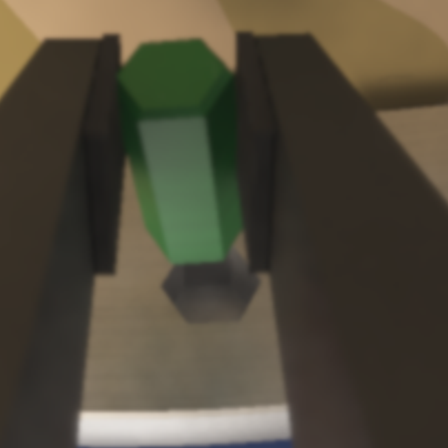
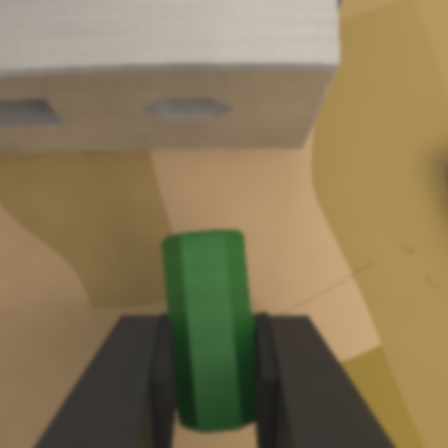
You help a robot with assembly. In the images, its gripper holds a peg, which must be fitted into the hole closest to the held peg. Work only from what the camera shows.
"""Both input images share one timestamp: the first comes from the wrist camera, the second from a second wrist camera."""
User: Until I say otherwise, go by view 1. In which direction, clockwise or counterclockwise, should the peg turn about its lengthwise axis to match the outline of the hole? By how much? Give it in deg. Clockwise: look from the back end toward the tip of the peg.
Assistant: counterclockwise, 1 deg
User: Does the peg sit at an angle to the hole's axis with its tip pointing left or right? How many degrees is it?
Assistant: right, 5 deg
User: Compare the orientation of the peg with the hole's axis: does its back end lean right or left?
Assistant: left
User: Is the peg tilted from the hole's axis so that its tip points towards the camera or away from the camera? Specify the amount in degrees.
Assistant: towards, 2 deg
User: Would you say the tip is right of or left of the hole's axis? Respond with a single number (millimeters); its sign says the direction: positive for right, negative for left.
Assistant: -2.4
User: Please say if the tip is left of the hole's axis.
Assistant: yes
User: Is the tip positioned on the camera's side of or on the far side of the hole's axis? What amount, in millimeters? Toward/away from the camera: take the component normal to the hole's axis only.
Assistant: camera's side, 1.7 mm
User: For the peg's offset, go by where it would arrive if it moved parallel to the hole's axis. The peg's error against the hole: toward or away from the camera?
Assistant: Toward
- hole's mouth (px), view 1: (211, 284)
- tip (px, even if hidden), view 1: (196, 228)
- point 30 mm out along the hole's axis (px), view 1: (215, 185)
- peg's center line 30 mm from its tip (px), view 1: (172, 86)
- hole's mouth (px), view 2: (187, 109)
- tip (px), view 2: (202, 232)
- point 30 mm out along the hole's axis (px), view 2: (187, 285)
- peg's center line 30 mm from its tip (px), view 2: (219, 413)
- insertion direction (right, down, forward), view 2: [0.00, -1.00, 0.02]
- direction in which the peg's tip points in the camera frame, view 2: [-0.09, -1.00, -0.02]
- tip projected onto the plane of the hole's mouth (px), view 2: (202, 106)
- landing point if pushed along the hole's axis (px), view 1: (195, 293)
